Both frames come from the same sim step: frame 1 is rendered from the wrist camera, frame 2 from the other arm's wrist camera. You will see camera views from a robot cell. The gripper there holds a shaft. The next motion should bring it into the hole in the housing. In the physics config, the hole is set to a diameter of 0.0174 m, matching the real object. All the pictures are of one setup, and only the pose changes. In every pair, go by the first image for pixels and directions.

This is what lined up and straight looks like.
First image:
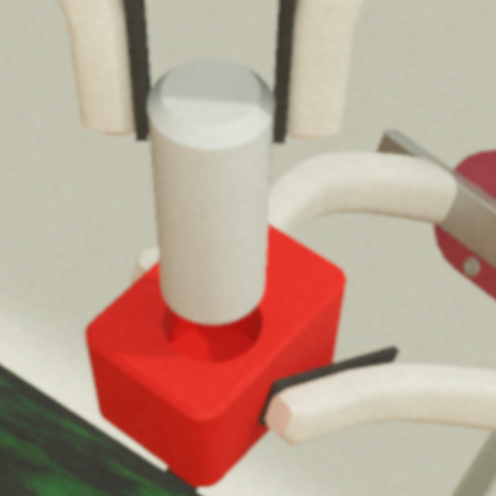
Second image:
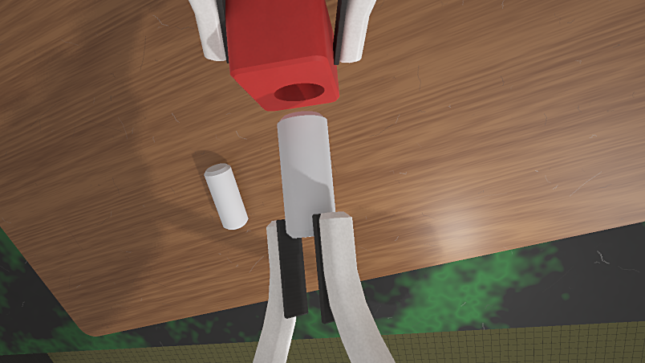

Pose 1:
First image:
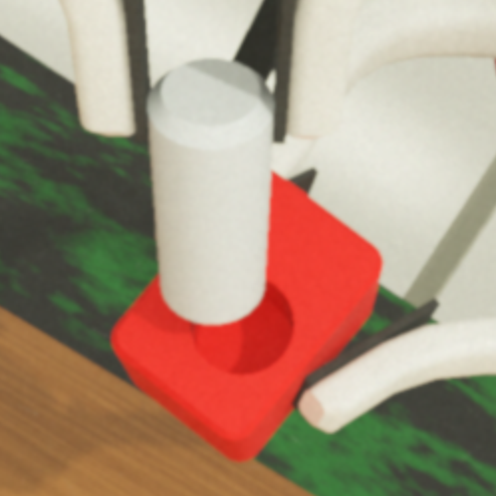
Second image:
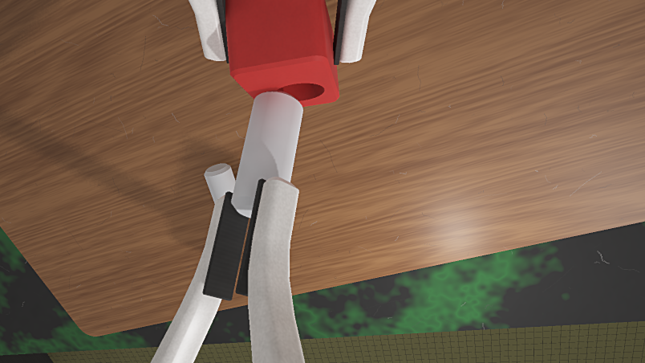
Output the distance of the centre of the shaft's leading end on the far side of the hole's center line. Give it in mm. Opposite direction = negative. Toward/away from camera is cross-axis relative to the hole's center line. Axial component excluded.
5.9
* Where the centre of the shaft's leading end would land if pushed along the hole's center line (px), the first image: x=213, y=294

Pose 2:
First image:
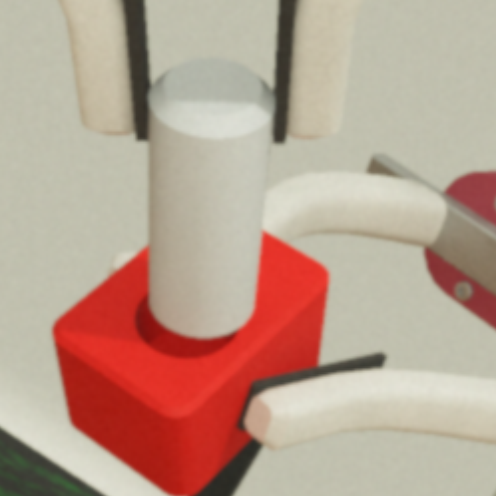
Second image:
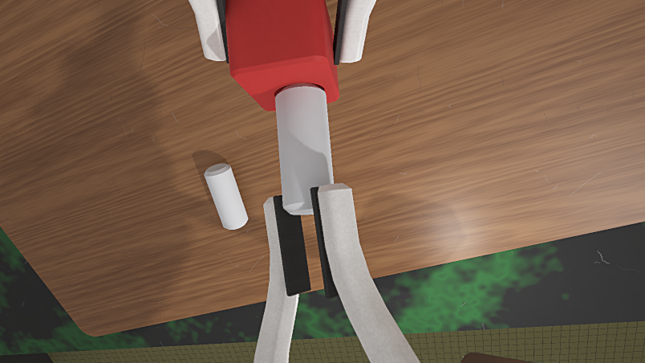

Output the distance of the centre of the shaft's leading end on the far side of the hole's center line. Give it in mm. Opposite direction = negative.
1.4
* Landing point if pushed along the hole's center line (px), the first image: x=201, y=310

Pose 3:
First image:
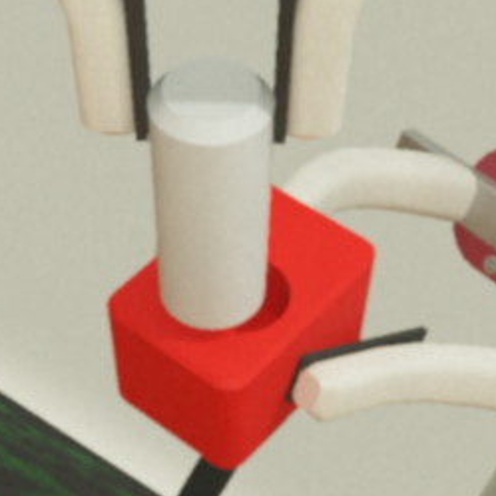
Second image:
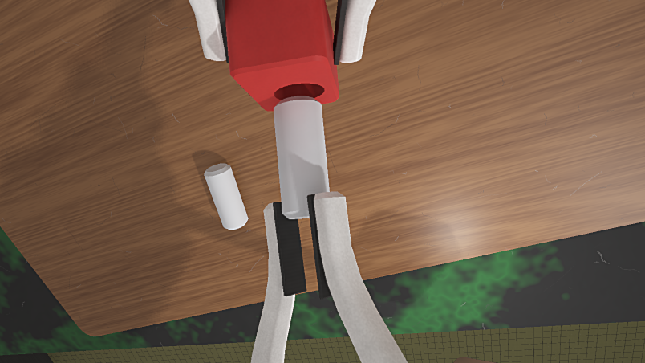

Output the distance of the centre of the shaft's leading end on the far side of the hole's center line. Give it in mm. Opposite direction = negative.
-2.4
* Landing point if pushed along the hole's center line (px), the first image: x=212, y=303

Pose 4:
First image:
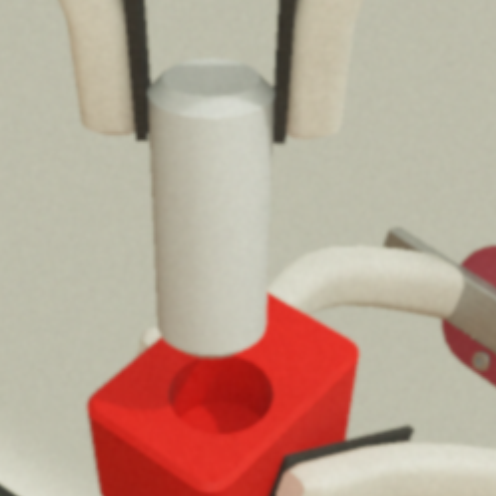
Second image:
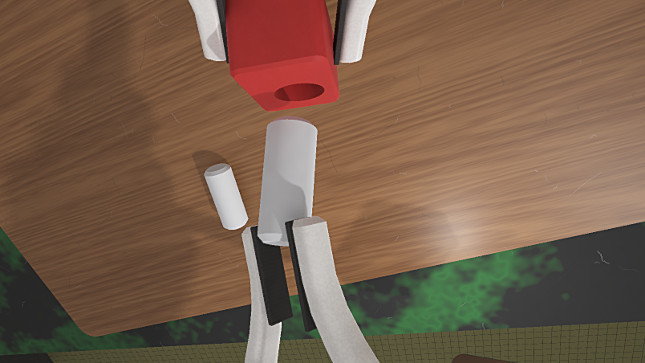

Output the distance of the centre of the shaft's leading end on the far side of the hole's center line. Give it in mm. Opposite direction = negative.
2.9
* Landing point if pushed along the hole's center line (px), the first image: x=211, y=379
